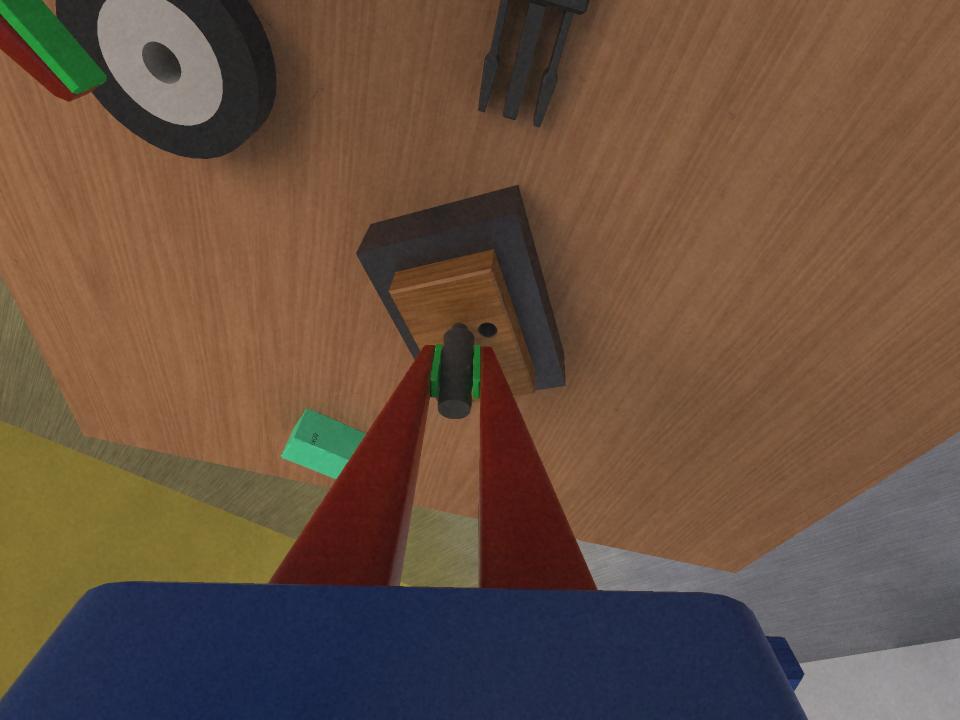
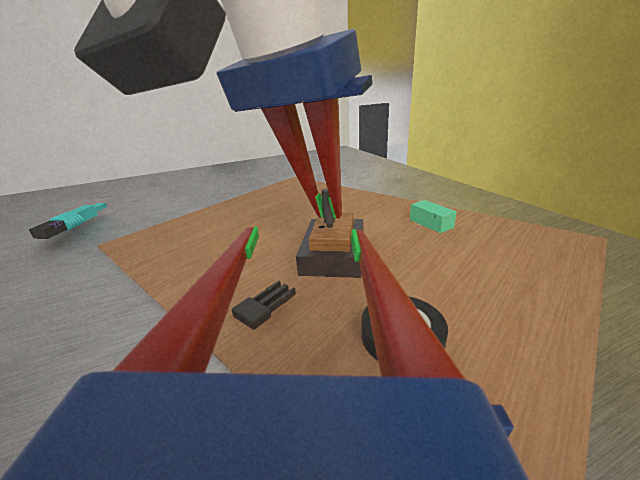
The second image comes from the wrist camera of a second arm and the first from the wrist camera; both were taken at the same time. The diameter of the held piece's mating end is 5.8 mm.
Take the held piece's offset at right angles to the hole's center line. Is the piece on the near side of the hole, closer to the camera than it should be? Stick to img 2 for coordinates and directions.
Yes
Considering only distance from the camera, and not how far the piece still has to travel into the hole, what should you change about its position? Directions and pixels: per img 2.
Move it farther from the camera
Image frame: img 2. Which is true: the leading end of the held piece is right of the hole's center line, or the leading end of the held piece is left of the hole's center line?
right
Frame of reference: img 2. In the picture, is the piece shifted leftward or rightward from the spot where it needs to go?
It's shifted rightward.
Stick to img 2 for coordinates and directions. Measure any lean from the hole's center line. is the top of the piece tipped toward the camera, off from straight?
no
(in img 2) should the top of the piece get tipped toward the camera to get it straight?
yes
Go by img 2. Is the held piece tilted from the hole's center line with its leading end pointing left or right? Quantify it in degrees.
right, 2°
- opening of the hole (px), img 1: [487, 330]
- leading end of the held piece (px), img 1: [459, 328]
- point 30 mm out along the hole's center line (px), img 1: [480, 393]
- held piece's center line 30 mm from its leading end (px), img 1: [455, 398]
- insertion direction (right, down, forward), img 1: [0.08, -0.70, 0.71]
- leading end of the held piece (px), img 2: [329, 226]
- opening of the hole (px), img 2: [321, 226]
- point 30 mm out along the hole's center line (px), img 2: [319, 196]
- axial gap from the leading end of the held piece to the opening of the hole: 2.5 mm
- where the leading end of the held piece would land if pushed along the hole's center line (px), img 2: [330, 229]
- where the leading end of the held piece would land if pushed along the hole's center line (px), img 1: [460, 324]
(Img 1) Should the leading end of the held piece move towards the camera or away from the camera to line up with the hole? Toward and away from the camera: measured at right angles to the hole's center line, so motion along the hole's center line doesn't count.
away
